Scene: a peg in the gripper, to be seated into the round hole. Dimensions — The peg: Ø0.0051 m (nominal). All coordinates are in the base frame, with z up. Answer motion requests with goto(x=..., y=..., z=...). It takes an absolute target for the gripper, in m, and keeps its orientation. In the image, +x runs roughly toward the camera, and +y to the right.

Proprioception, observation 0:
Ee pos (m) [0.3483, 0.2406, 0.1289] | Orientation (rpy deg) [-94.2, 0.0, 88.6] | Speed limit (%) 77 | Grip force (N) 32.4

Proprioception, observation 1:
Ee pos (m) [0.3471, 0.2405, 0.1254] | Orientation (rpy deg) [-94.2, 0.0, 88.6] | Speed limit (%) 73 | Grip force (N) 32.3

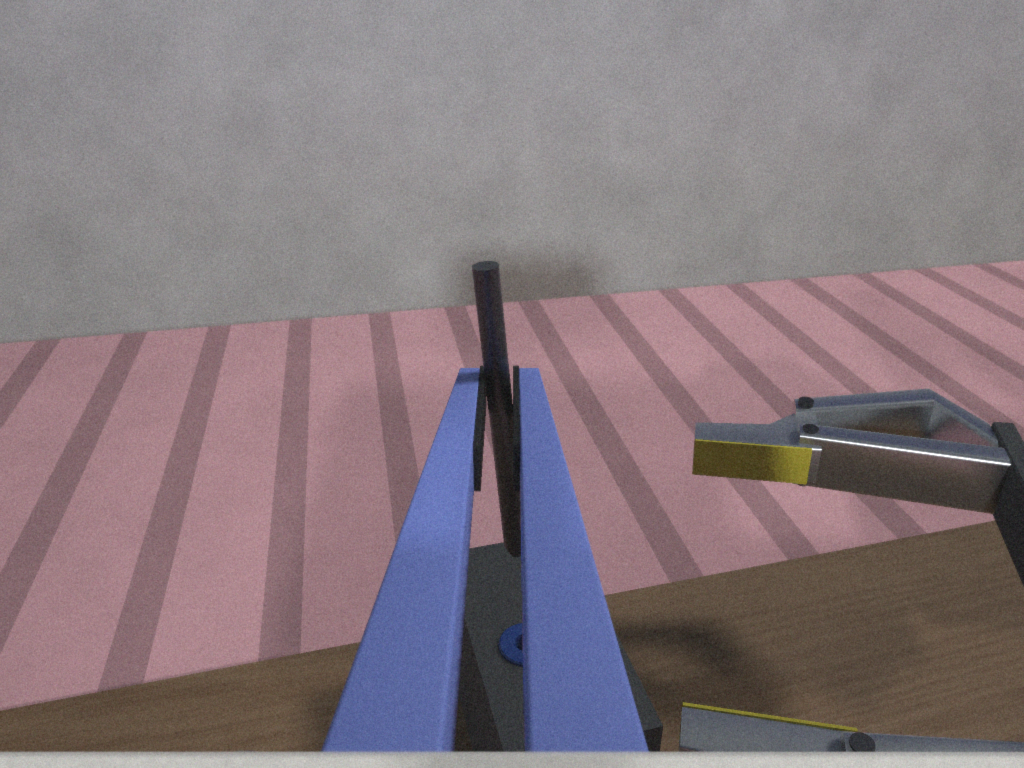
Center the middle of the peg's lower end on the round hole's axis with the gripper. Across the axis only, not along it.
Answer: goto(x=0.3407, y=0.2433, z=0.1254)

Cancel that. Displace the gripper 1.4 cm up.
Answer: goto(x=0.3471, y=0.2405, z=0.1394)

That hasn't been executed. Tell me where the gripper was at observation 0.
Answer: [0.3483, 0.2406, 0.1289]

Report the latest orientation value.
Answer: [-94.2, 0.0, 88.6]
